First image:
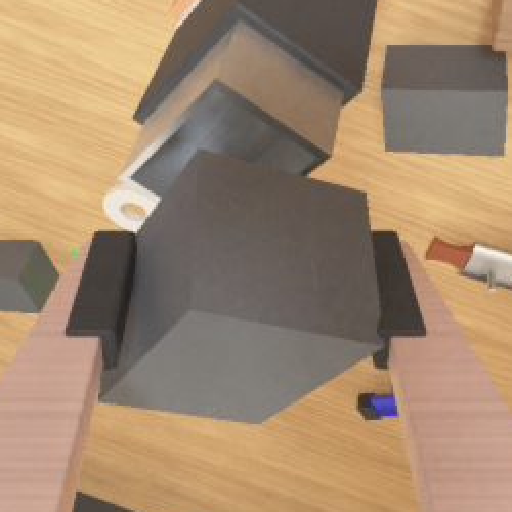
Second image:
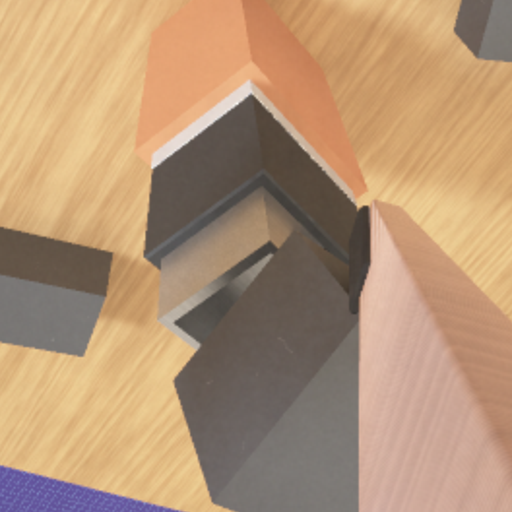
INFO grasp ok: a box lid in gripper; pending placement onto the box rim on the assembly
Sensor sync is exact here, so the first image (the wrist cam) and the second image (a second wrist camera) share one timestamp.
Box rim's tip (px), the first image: (218, 168)
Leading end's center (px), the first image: (231, 228)
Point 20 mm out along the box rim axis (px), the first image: (188, 252)
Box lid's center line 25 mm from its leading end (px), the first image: (230, 363)
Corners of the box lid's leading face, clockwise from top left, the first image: (198, 146), (366, 191), (257, 289), (114, 260)
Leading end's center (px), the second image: (325, 356)
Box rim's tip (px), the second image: (279, 337)
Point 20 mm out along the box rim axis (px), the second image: (291, 424)
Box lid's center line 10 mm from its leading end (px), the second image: (347, 390)
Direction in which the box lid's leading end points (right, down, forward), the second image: [-0.39, -0.32, 0.86]
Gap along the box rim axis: 8.4 mm
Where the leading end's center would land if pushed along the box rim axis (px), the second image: (318, 323)
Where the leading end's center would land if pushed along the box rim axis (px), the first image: (242, 194)
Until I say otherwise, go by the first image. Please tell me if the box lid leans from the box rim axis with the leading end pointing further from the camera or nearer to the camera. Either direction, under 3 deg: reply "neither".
Nearer
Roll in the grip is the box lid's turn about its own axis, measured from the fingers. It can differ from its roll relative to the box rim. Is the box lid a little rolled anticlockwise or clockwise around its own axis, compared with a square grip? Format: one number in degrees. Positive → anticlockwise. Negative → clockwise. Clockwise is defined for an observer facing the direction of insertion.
-25
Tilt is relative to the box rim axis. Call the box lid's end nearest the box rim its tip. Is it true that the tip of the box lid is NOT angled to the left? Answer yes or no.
no
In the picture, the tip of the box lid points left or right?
left
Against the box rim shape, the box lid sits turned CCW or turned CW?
CCW
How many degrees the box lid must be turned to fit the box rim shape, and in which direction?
8° clockwise
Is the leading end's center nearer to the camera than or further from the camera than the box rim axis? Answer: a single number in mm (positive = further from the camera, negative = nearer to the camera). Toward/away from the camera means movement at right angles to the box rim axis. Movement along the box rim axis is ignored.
+5.0
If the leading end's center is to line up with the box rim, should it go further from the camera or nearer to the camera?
Nearer
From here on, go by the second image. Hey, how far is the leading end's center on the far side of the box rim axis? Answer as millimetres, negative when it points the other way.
-1.7
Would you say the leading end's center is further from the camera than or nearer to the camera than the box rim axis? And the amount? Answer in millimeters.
Nearer, 1.7 mm
